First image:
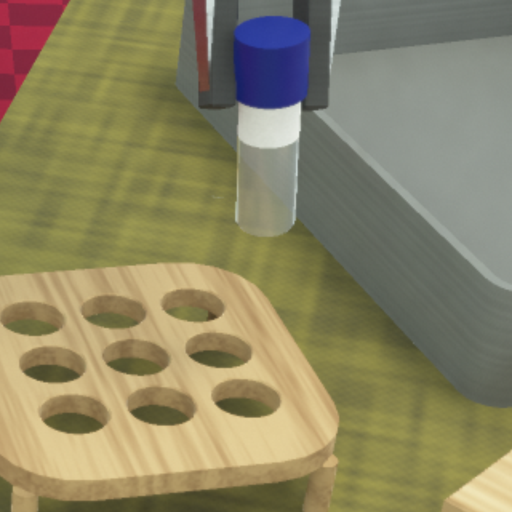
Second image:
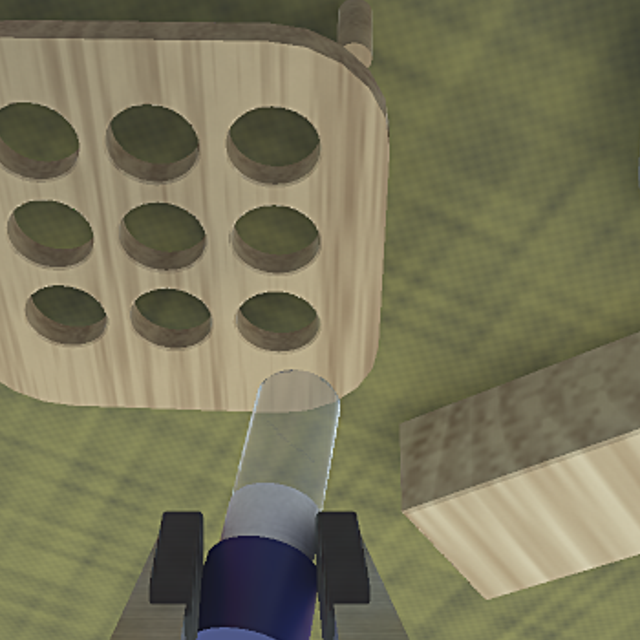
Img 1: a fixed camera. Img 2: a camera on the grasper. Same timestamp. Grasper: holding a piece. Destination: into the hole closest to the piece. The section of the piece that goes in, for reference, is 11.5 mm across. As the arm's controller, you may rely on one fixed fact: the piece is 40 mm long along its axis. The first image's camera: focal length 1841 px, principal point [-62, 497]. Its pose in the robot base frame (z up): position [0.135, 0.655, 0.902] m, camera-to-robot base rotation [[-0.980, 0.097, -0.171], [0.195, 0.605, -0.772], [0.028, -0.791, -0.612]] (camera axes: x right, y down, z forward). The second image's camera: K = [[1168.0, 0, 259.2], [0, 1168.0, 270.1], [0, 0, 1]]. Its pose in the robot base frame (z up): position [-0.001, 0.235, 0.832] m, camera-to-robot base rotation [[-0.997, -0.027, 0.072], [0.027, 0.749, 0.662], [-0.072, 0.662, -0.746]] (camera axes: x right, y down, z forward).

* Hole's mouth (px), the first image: [218, 348]
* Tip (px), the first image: [265, 223]
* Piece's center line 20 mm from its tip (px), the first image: [268, 132]
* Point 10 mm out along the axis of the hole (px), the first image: [224, 307]
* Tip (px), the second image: [299, 396]
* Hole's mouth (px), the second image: [275, 241]
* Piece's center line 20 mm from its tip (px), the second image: [274, 514]
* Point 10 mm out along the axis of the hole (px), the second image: [271, 284]
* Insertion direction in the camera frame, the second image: [0.07, -0.66, 0.75]
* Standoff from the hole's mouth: 30.3 mm
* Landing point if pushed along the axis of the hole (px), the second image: [308, 252]
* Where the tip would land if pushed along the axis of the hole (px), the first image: [245, 351]

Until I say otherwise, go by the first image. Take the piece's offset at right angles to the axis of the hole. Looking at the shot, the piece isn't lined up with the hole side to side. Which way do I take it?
Left

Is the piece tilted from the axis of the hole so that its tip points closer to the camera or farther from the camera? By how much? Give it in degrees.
2 deg farther

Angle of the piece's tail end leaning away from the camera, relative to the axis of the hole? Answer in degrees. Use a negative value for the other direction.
-2

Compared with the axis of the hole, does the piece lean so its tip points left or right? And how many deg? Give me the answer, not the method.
6 deg right
